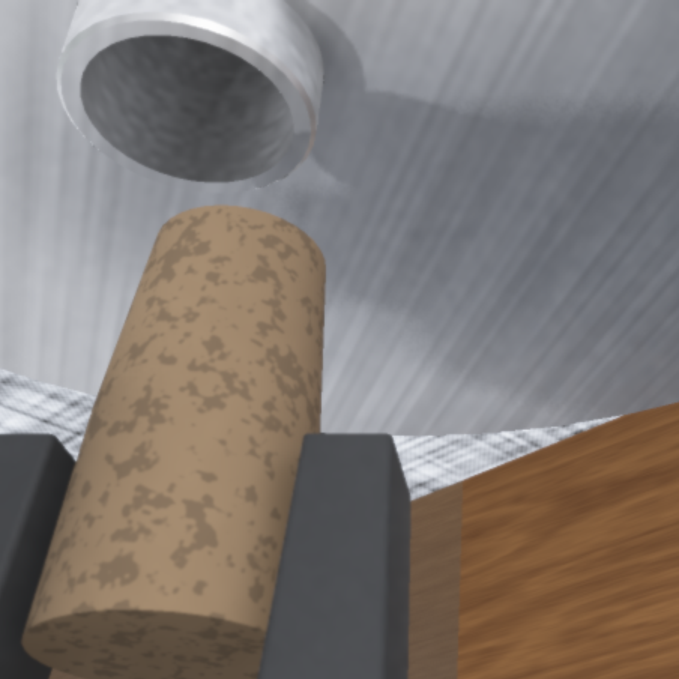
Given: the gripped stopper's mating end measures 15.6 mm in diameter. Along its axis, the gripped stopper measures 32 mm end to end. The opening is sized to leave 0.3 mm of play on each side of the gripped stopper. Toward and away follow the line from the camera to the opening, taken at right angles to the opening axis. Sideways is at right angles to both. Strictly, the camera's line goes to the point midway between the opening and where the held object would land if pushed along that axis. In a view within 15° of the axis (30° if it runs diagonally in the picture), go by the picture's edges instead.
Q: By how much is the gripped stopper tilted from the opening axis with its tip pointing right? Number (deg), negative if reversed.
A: 1
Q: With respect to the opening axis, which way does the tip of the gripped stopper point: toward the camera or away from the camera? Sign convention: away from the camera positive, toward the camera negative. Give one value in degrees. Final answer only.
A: 1
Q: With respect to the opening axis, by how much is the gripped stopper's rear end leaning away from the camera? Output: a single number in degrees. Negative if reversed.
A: -1
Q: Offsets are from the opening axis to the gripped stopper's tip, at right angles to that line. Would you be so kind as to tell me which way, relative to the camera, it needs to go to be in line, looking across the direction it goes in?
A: Toward the camera
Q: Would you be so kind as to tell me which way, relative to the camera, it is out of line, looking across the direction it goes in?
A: Away from the camera
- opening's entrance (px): (189, 114)
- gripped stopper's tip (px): (242, 259)
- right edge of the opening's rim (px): (292, 140)
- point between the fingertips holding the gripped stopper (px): (199, 468)
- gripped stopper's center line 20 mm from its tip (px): (198, 483)
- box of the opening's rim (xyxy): [80, 35, 293, 182]
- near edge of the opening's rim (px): (201, 41)
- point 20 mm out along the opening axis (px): (143, 318)
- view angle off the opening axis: 47°
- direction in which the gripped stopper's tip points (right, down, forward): [-0.03, -0.84, 0.54]
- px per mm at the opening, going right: 13.4
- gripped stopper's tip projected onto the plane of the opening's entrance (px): (259, 162)
